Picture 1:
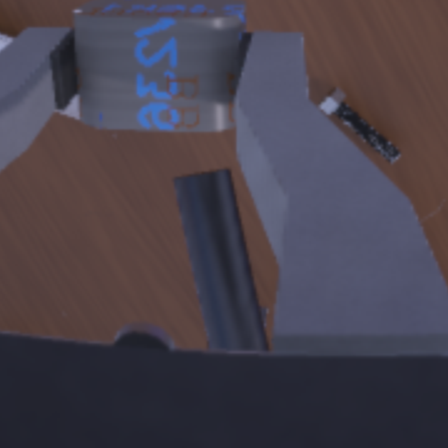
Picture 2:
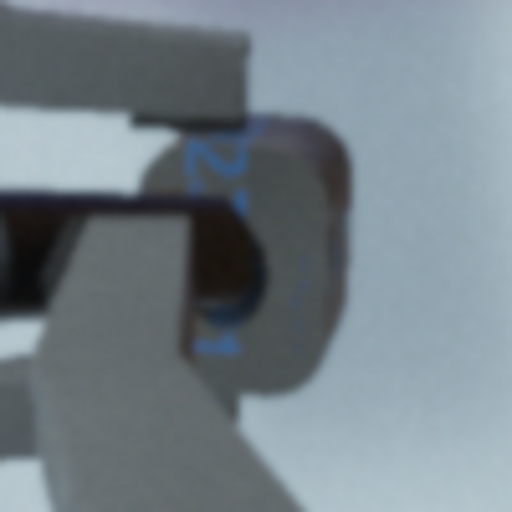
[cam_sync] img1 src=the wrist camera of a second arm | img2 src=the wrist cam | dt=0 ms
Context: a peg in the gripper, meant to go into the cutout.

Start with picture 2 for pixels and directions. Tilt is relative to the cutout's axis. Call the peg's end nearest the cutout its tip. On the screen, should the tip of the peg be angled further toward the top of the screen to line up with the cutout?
Yes

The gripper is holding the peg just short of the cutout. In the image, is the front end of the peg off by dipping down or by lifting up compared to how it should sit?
down

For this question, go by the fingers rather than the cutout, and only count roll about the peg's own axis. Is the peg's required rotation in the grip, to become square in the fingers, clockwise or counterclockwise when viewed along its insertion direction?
Clockwise

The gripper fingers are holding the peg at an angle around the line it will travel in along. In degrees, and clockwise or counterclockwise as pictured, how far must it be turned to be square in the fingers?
10 degrees, clockwise

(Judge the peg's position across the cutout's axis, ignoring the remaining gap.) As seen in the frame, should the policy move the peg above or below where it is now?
Below

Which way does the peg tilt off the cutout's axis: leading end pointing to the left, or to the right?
right

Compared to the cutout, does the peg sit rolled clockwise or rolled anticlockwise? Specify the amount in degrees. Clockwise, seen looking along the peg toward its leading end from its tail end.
anticlockwise, 16°

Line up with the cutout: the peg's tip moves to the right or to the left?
left

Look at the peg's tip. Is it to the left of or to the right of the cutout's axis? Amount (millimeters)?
right, 2 mm

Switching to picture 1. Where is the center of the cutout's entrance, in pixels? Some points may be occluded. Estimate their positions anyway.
(162, 112)

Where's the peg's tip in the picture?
(201, 173)

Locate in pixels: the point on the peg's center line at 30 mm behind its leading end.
(232, 316)

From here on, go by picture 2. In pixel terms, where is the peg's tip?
(219, 249)

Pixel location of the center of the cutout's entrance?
(226, 275)

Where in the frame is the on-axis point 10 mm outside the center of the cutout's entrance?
(208, 298)

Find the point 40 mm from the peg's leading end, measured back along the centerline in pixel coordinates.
(9, 254)

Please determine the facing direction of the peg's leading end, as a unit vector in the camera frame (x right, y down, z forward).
[0.39, 0.09, 0.92]

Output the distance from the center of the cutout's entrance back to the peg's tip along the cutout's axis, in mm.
13 mm

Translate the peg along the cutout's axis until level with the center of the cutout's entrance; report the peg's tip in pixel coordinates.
(241, 220)

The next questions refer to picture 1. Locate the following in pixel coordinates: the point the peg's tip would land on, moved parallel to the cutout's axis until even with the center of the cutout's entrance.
(199, 110)

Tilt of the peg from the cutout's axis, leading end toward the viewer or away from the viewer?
away

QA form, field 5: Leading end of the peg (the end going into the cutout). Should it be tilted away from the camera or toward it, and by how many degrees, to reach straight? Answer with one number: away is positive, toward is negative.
-20°

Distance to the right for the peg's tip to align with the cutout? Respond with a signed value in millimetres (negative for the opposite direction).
-7

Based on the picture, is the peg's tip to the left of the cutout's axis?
no
